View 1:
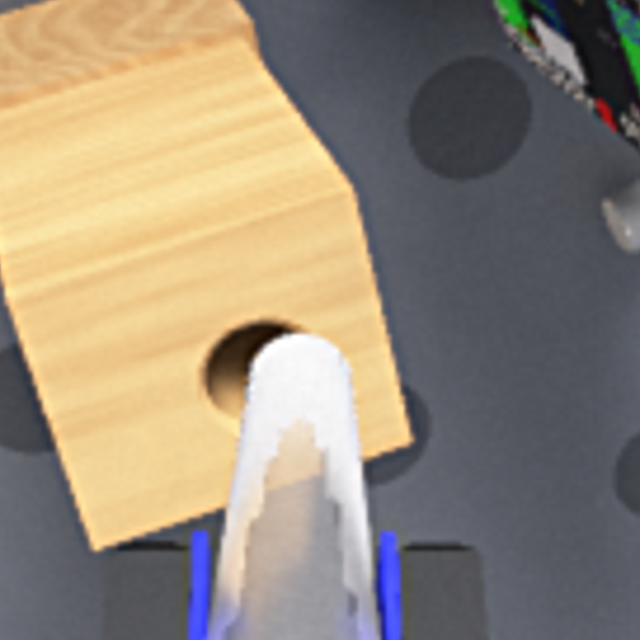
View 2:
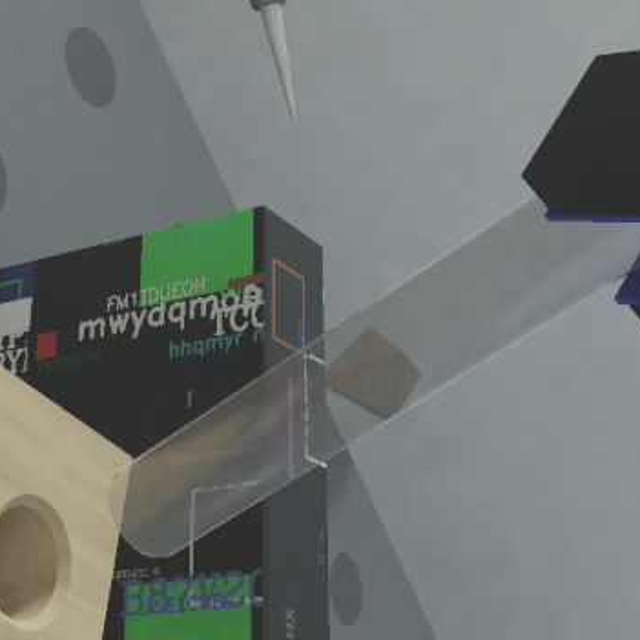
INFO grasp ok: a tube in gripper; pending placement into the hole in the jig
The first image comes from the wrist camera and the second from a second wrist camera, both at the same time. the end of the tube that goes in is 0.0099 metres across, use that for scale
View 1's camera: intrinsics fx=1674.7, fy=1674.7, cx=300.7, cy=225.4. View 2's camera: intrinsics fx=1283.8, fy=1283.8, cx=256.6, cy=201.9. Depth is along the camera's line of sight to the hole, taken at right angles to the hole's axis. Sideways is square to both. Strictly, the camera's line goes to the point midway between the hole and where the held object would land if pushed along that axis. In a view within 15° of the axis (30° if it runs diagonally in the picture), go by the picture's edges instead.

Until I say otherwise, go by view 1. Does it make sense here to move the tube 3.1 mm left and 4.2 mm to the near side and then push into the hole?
No. That move goes the wrong way. Tilt the tube's tail end 7° right and 20° to the far side, pivoting on its tip. Move the tube 3.1 mm left and 4.2 mm to the far side. Then slide it straight in.
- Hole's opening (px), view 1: (261, 377)
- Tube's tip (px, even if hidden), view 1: (300, 384)
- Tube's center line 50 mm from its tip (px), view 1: (295, 564)
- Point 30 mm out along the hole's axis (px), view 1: (340, 543)
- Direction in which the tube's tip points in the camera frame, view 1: [0.01, -0.14, 0.99]
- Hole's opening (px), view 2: (30, 561)
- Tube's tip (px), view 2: (139, 515)
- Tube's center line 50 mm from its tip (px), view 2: (555, 250)
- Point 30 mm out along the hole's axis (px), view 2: (288, 535)
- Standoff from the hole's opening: 11.1 mm
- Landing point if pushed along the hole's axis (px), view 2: (53, 525)
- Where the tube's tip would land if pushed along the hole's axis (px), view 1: (273, 331)
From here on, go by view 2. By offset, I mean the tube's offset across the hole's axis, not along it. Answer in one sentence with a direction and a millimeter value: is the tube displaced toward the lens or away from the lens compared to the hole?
It is displaced 4.0 mm away from the lens.
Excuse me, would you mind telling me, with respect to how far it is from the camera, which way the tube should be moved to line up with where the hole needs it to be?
Nearer the camera
